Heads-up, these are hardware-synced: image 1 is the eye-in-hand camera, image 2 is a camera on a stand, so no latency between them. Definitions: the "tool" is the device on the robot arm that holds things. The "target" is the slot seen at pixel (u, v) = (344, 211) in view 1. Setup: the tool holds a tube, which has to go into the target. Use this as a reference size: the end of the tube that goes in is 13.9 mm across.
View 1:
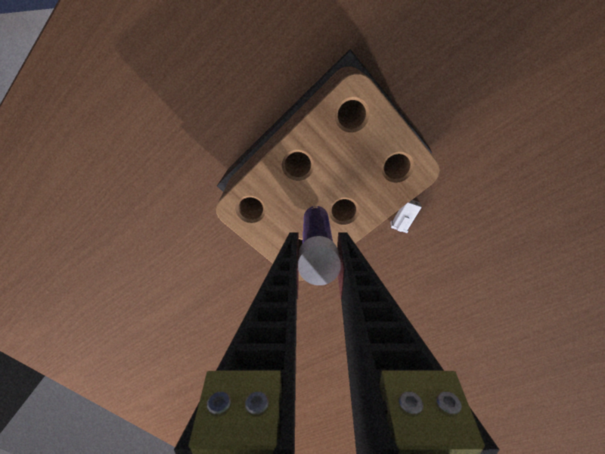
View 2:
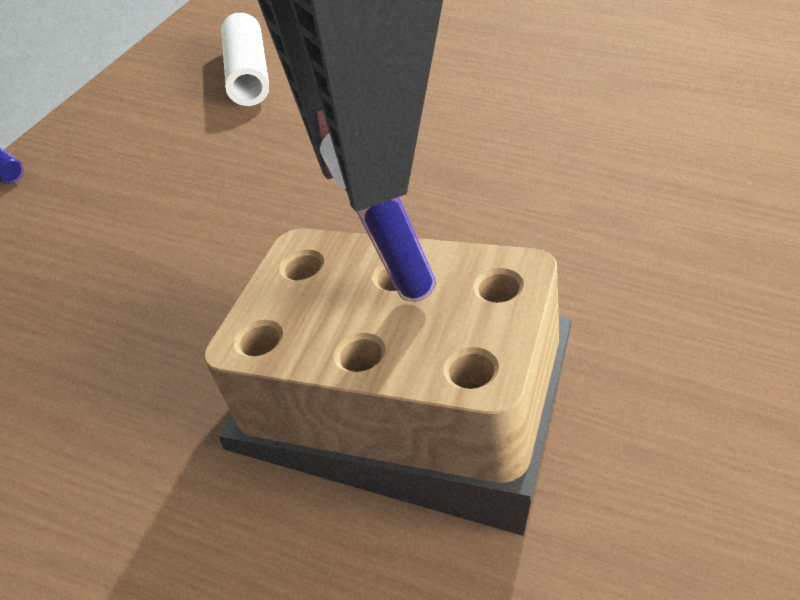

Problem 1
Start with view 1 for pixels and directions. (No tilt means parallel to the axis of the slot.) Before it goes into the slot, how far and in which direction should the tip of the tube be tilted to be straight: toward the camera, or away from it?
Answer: 11° toward the camera
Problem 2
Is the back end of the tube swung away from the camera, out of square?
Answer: No
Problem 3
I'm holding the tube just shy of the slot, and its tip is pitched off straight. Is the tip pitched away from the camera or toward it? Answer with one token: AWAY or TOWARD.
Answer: AWAY
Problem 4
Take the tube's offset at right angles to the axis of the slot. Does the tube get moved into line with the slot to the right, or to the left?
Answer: right
